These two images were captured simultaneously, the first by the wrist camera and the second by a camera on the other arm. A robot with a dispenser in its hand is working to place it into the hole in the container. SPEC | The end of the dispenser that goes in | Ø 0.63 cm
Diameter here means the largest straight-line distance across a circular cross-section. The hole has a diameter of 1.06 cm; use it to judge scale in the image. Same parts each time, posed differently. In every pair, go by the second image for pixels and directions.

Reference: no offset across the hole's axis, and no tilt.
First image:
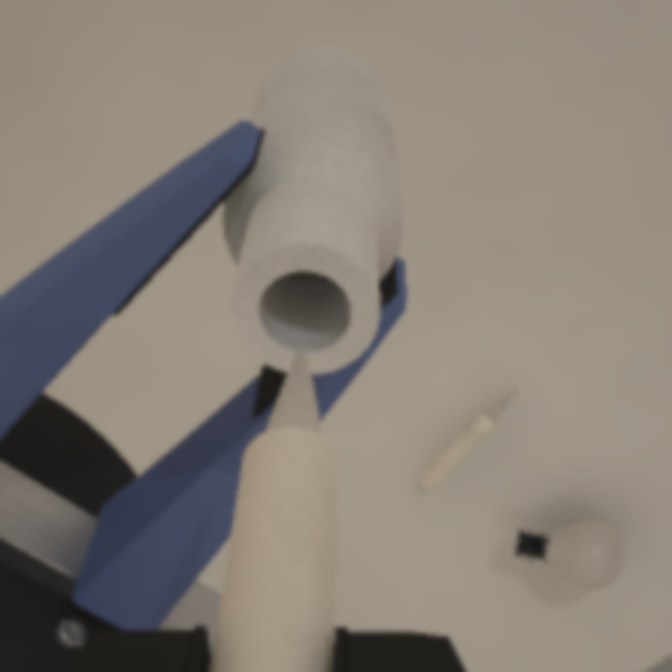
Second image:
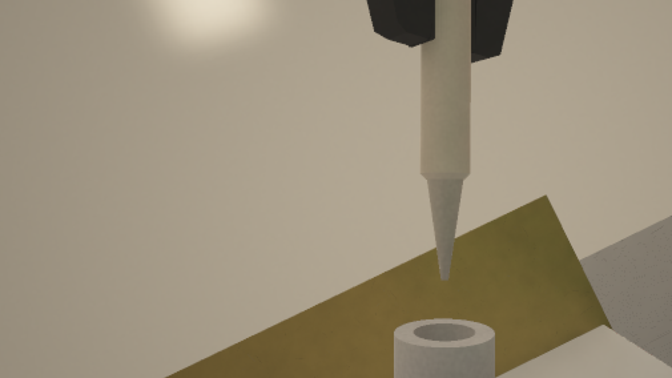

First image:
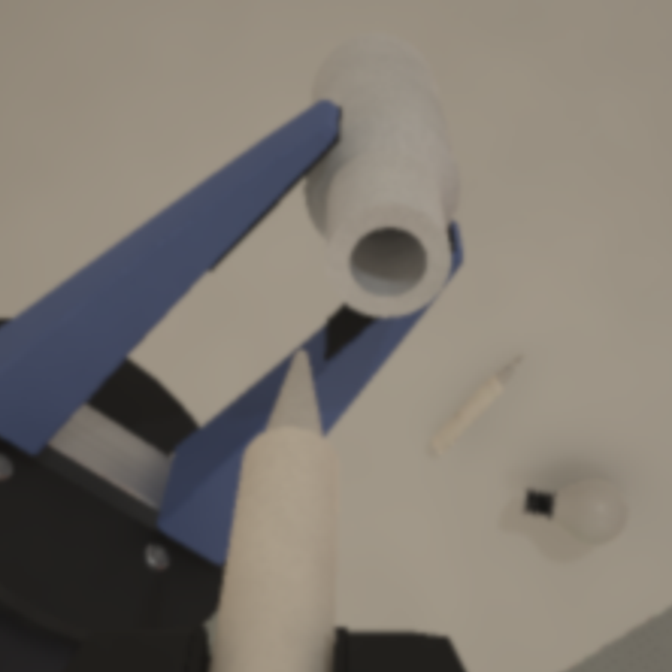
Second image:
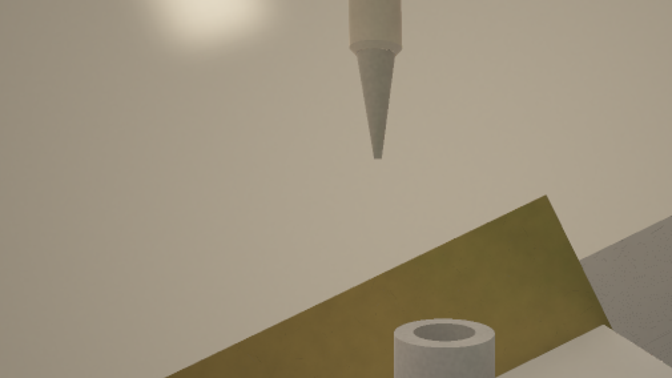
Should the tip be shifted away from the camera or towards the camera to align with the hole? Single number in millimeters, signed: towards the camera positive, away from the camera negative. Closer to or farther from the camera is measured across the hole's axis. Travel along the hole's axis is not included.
-3.1
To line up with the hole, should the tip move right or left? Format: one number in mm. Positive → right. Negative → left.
11.3

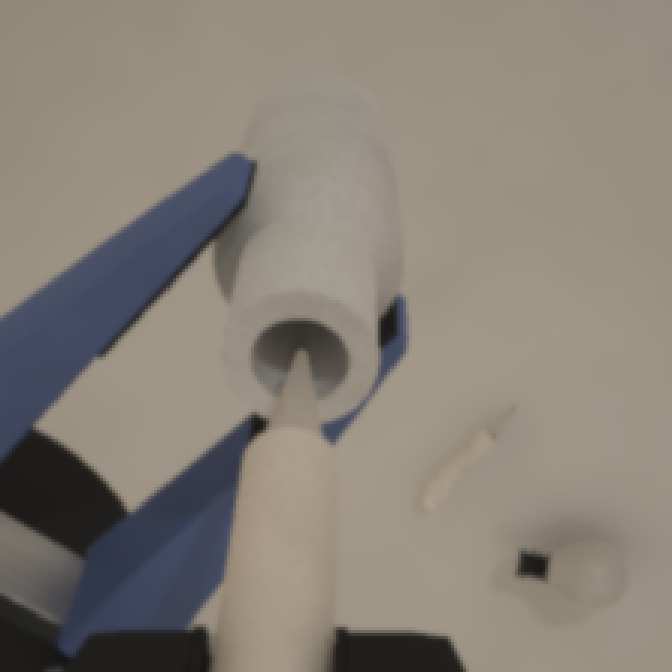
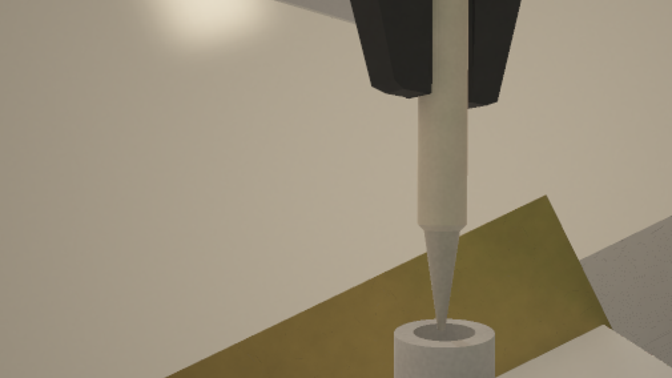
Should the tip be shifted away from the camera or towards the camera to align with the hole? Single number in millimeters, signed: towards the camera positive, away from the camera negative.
0.8
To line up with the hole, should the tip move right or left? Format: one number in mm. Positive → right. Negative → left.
0.5
